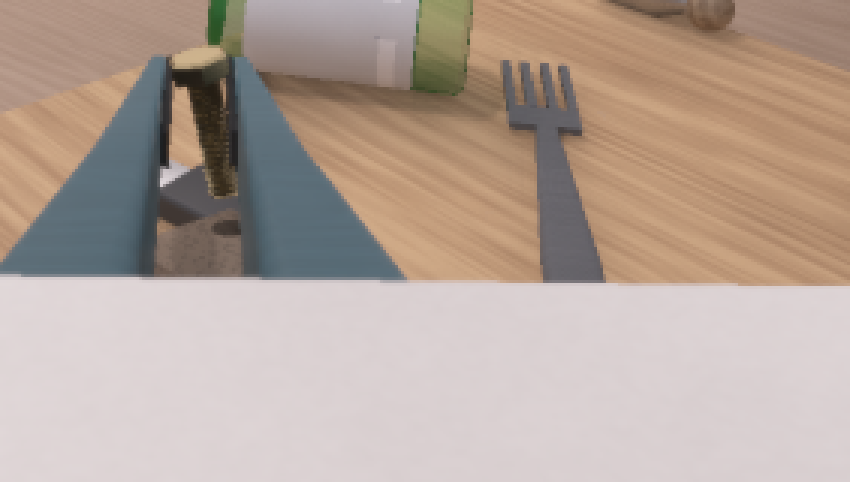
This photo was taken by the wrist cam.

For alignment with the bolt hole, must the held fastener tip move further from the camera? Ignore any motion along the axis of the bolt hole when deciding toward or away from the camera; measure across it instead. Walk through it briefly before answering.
Tip at (226,191), bolt hole at (229,228)
Gap along the axis ≈ 3.5 mm
Pushed straight in, it lands at (227,213)
Its miss has a component of 14.1 px further from the camera
Scale that way ≈ 3.02 px/mm
Offset = 14.1 / 3.02 = 4.7 mm
Answer: No
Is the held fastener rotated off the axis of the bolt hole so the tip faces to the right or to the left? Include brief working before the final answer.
Tip at (226,191)
20 mm back along its center line: (198,60)
If it were straight, that would be at (221,57)
The difference has a component of 23.4 px to the left
At about 7.16 px/mm, that's 23.4 / 7.16 = 3.3 mm
Its rear end leans asin(3.3 / 20) = 9° that way, so its tip points to the right
Answer: Right
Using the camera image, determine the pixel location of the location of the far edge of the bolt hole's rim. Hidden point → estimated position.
(229,219)
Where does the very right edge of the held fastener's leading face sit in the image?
(243,188)
